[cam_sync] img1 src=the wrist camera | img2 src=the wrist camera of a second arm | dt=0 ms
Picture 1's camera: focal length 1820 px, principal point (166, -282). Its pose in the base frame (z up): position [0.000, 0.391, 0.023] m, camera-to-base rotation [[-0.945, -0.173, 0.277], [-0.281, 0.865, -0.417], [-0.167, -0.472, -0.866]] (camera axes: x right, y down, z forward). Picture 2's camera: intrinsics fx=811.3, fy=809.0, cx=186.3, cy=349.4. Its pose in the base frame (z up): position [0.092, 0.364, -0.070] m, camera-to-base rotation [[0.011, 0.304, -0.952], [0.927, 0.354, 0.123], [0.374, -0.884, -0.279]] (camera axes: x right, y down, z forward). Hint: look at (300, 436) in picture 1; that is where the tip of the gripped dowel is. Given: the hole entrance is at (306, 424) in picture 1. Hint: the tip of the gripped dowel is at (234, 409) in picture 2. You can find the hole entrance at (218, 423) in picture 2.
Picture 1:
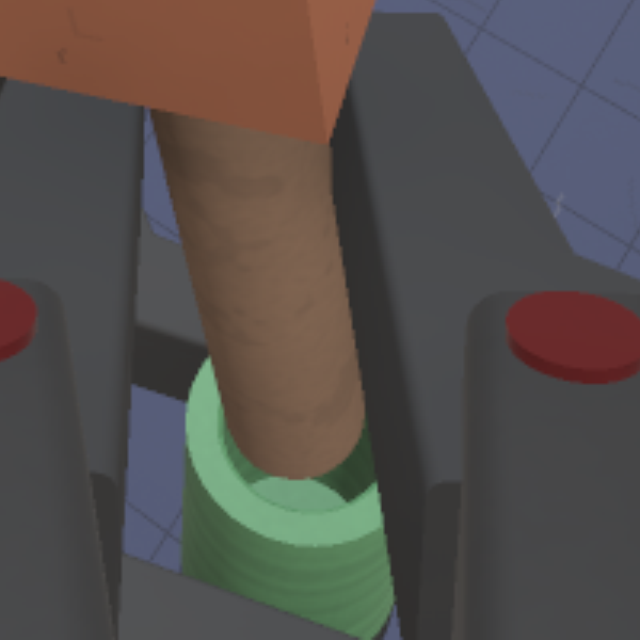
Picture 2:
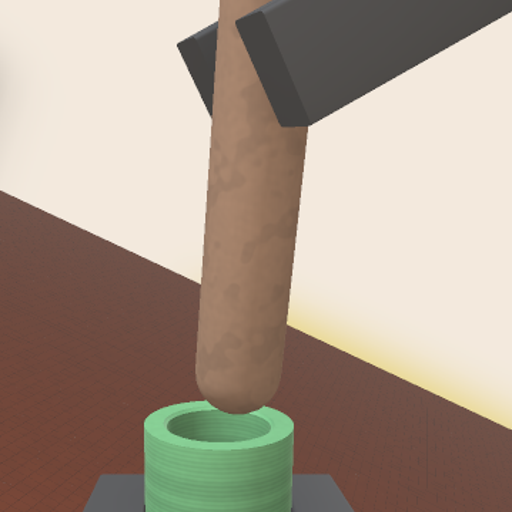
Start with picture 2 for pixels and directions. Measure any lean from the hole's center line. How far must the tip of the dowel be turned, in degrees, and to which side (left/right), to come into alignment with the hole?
4 degrees, right
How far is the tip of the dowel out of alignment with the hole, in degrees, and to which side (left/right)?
4 degrees, left
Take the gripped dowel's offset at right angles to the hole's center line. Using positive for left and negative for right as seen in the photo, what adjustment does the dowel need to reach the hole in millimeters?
+1.6 mm
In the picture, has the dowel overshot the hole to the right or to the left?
It has overshot to the right.
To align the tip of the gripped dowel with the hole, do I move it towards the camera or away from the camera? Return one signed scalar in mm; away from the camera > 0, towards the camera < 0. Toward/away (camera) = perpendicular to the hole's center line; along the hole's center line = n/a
-0.1
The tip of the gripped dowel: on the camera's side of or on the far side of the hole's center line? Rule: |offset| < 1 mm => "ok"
ok
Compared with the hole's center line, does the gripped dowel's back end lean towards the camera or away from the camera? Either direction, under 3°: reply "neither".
towards
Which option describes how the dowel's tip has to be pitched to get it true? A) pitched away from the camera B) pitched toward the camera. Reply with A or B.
B
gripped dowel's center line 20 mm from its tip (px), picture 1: (267, 261)
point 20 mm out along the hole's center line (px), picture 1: (328, 248)
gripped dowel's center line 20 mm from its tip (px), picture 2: (251, 215)
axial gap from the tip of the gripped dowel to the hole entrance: 1.5 mm
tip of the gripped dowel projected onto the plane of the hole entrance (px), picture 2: (234, 423)
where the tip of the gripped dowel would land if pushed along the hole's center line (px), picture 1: (299, 448)
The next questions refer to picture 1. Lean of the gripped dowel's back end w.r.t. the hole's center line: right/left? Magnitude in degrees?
8° left
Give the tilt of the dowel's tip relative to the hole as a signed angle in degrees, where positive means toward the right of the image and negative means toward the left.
+8°
